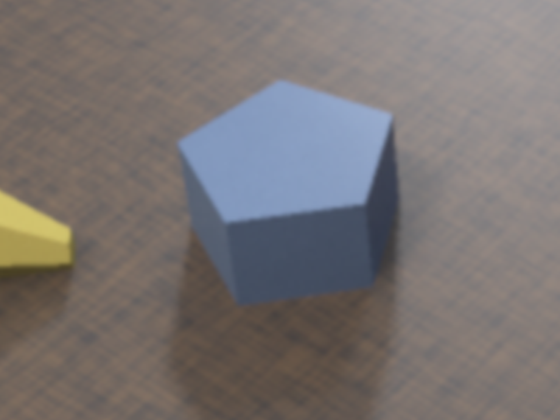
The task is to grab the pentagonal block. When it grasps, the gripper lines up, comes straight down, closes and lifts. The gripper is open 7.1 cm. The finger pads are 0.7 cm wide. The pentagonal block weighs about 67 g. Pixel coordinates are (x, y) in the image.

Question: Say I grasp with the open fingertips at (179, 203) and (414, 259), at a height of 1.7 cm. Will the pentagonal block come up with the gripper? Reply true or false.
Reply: false
